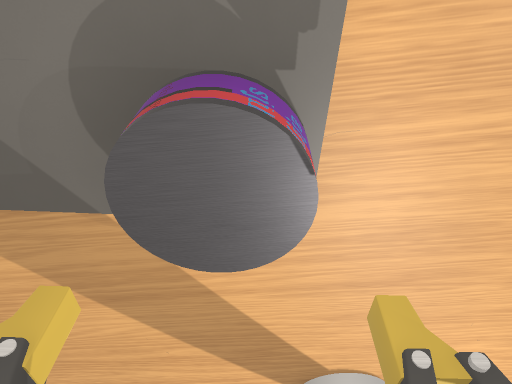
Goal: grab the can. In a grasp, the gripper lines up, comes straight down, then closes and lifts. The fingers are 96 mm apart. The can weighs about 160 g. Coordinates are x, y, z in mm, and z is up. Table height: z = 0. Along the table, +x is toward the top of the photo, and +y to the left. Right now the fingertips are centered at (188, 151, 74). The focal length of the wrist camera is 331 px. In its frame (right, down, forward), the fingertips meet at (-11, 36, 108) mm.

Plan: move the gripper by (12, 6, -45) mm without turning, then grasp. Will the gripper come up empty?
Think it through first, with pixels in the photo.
Open fingertips: (101, 188) and (334, 194)
Their height above the table: 29 mm
Way in: clear.
The fingers overlap it by 6 mm from their tips.
Width at the pads: 84 mm
Once gripped, the pads press on it head-on.
Weight: about 160 g
Center of mass: (217, 179), 3 mm horizontally from the middle of where it's gripped
The pads can hold that.
Answer: No

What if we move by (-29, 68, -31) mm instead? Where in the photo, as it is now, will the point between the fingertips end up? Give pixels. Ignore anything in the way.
(84, 280)

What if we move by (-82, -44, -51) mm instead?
(313, 312)

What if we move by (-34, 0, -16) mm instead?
(231, 317)

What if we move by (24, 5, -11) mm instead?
(206, 225)
